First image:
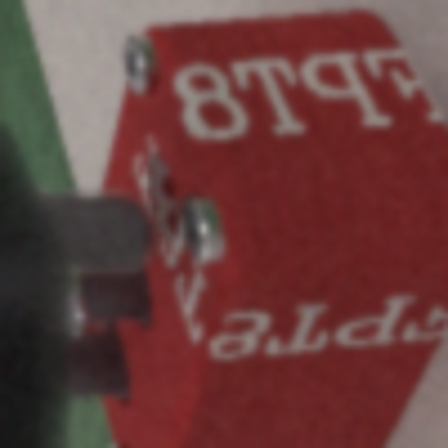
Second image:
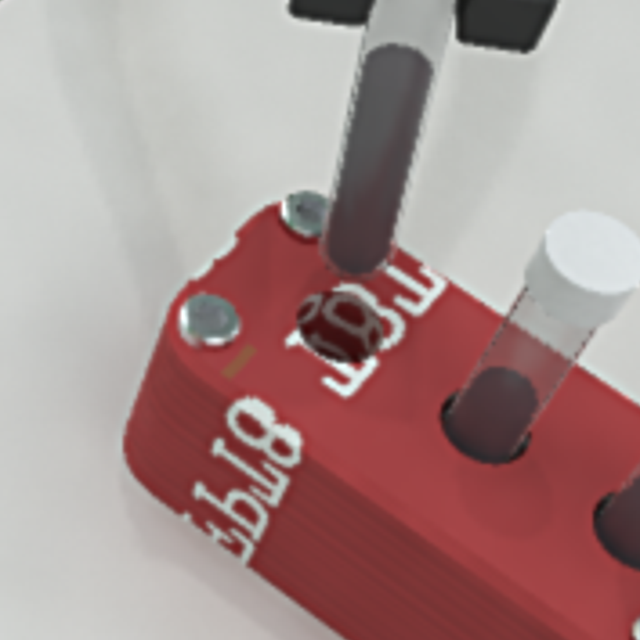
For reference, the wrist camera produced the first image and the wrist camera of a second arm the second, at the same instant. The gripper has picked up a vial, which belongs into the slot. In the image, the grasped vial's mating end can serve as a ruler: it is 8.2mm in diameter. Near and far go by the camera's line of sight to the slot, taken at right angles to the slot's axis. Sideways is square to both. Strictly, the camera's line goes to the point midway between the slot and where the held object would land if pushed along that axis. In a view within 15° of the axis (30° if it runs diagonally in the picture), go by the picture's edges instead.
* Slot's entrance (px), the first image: [162, 198]
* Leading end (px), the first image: [156, 231]
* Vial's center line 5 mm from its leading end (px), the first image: [114, 230]
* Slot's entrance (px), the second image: [340, 326]
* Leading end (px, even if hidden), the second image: [352, 268]
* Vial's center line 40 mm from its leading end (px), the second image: [409, 19]
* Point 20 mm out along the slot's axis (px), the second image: [390, 223]
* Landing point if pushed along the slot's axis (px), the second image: [344, 283]
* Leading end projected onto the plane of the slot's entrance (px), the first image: [182, 229]
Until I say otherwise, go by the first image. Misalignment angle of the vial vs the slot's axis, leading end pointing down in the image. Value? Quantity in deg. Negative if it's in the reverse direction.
5
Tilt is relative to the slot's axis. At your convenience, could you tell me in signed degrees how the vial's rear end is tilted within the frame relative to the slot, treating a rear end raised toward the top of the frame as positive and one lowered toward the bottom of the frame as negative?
+5°
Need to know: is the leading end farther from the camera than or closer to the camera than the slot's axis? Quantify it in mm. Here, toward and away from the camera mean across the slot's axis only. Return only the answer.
Closer, 5.2 mm
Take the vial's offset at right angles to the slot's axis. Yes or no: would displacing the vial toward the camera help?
No
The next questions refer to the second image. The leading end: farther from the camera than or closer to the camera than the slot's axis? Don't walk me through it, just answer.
Farther
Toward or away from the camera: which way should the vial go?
Toward the camera
